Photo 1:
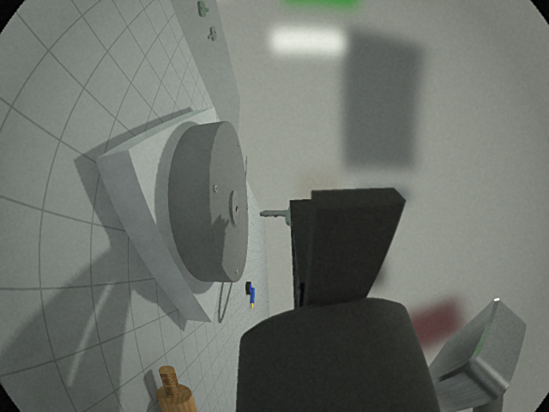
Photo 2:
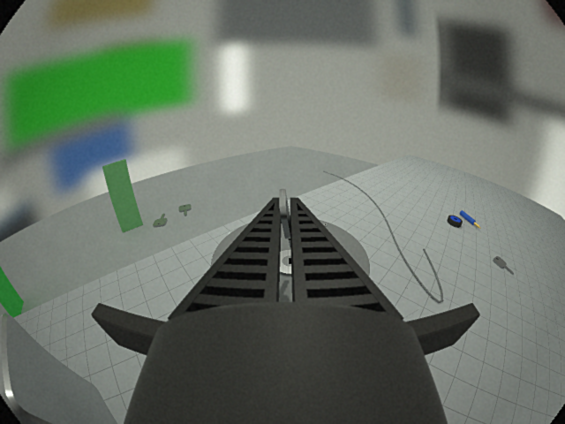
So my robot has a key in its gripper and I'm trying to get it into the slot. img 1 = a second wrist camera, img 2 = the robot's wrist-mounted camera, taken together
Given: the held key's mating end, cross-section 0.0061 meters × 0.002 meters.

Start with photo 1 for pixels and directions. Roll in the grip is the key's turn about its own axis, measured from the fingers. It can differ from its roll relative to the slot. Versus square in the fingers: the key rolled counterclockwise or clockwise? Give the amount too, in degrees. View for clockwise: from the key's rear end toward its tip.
Unclear from this view: probably between 8.0° clockwise and 29.0° counterclockwise. A closer look or another angle would help.
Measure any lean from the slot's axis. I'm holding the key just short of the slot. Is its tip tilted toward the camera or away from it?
Away from the camera.
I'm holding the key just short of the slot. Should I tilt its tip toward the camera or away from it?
Toward the camera.
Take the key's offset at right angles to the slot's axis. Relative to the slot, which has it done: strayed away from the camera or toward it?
toward
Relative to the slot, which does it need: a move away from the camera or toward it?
away
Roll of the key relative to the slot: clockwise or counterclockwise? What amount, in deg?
Can't tell exactly from this view: probably between 4.0° clockwise and 32.0° counterclockwise. I'd look again from closer, or from another side.
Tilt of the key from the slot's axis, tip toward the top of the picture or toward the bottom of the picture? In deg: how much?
2.2° up
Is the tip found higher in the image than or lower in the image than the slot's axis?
lower
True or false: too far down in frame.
True
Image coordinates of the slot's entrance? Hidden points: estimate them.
(236, 208)
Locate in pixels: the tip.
(260, 214)
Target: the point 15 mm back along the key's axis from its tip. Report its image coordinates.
(280, 213)
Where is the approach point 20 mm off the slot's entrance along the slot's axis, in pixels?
(263, 206)
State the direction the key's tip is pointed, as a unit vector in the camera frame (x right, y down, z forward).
[-0.95, 0.01, 0.30]
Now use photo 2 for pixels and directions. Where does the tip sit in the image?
(291, 247)
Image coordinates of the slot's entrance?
(290, 260)
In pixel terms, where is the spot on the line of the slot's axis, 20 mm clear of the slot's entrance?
(290, 238)
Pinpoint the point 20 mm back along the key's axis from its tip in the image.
(287, 226)
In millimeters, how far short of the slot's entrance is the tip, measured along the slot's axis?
18 mm
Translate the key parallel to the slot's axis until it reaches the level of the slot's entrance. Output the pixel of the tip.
(291, 268)
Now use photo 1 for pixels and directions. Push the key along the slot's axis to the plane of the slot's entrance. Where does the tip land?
(235, 215)
